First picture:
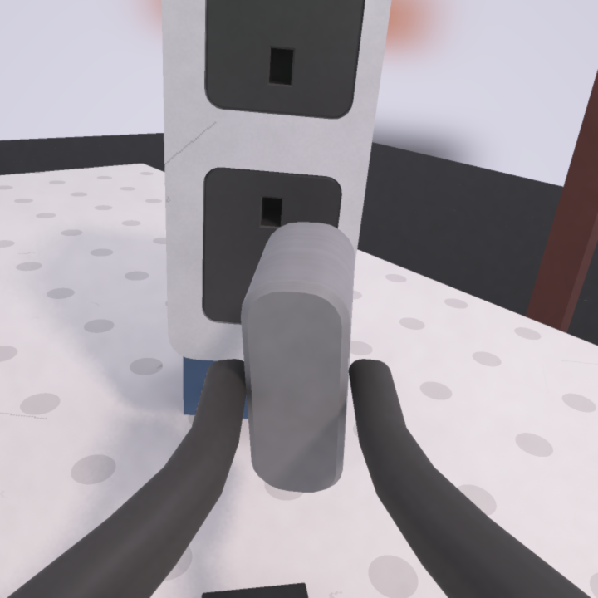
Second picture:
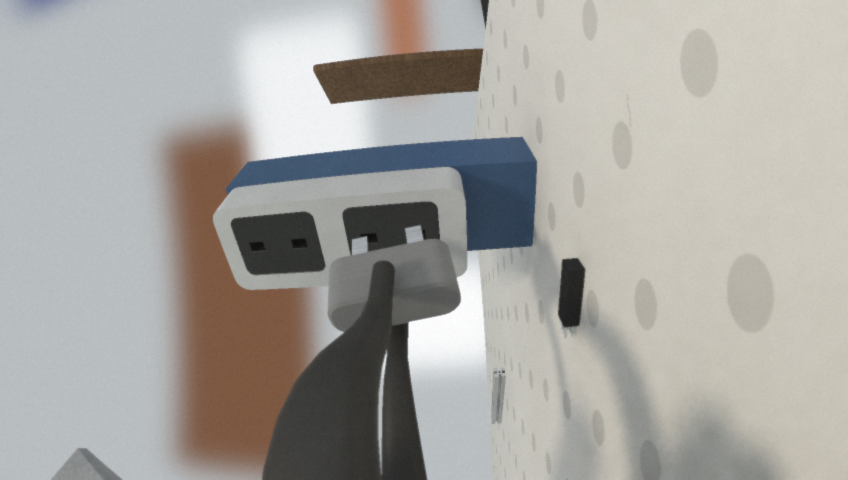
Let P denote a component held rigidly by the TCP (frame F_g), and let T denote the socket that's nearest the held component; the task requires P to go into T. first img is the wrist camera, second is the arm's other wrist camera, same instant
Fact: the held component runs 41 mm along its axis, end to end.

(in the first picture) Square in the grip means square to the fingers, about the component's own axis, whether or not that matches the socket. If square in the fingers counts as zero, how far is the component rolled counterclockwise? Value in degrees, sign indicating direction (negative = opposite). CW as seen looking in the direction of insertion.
0
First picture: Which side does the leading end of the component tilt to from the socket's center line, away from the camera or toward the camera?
Toward
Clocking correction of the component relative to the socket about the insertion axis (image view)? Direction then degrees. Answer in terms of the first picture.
CW 5 deg
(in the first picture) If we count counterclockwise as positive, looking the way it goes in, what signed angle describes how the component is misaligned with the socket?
5°
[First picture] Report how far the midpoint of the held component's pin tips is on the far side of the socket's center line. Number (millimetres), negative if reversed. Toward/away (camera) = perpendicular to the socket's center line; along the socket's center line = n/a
1
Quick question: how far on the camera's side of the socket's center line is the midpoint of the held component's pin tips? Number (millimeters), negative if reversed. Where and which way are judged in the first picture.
-1
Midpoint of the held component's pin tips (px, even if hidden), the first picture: x=317, y=284
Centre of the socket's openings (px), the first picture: x=268, y=253
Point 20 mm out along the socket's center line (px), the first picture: x=264, y=285
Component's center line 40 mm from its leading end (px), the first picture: x=295, y=400
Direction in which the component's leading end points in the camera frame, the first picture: [0.12, -0.51, 0.85]
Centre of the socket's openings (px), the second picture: x=392, y=237
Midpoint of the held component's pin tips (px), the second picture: x=386, y=235
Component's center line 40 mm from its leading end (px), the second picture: x=394, y=309
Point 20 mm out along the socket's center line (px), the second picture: x=390, y=263
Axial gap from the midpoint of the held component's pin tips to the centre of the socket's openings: 17 mm
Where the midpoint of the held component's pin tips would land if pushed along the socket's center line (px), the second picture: x=389, y=214
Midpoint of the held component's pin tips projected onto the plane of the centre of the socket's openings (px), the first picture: x=315, y=257
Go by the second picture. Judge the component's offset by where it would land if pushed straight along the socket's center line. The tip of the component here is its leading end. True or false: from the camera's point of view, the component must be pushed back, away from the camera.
True
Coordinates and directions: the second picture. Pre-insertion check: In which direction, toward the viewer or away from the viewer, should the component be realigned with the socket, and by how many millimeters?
Away from the viewer, 12 mm
